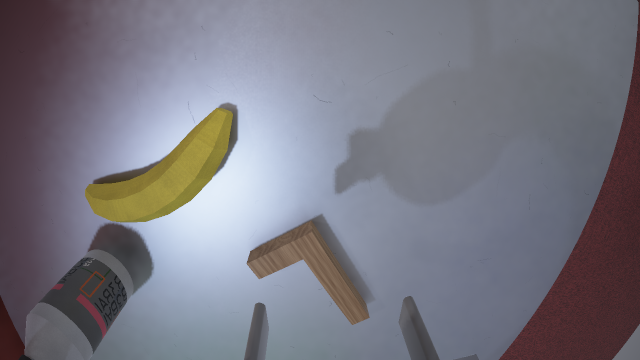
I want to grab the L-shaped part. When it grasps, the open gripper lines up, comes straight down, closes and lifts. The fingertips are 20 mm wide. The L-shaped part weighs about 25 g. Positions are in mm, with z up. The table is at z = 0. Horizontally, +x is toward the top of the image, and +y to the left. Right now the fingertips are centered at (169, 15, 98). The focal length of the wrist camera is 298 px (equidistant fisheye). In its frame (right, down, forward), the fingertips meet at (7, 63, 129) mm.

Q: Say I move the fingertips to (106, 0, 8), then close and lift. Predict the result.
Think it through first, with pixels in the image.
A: Open fingertips: (305, 293) and (380, 289)
Their height above the table: 8 mm
Way in: clear.
The fingers overlap it by 10 mm from their tips.
Width at the pads: 26 mm
Once gripped, the pads press on it head-on.
Weight: about 25 g
Center of mass: (317, 271), 31 mm horizontally from the middle of where it's gripped
The pads can hold that.
Answer: It's held firmly, and lifts cleanly.
